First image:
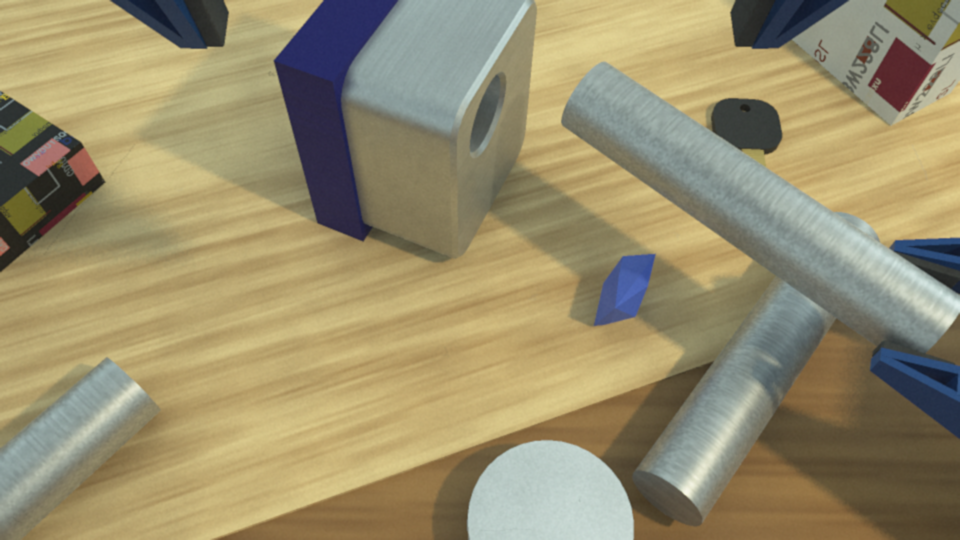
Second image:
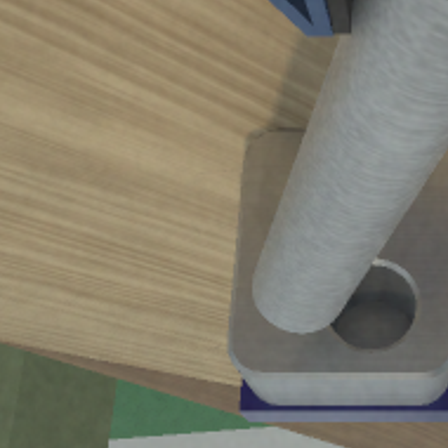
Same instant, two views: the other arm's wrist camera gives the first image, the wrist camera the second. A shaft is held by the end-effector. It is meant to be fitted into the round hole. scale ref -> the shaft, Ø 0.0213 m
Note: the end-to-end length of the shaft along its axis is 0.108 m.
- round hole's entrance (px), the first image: (488, 115)
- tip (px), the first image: (585, 94)
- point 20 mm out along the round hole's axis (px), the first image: (554, 138)
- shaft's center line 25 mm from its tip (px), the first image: (657, 143)
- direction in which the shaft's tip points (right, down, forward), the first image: [-0.75, -0.60, 0.28]
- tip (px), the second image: (299, 288)
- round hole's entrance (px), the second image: (371, 304)
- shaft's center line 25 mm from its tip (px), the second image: (322, 241)
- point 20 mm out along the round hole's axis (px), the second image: (369, 277)
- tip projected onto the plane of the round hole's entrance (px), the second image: (309, 318)
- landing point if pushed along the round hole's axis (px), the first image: (510, 69)
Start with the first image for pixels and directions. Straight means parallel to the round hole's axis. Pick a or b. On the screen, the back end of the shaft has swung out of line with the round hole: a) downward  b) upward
a
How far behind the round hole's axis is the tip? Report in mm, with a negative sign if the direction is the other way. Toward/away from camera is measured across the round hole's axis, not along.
8
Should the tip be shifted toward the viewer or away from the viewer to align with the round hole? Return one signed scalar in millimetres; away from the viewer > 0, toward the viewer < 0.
-8
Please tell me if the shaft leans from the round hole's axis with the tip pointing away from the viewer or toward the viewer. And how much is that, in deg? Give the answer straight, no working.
8.4° away
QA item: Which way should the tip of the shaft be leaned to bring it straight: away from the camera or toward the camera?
The tip should be leaned 8.4° toward the camera.
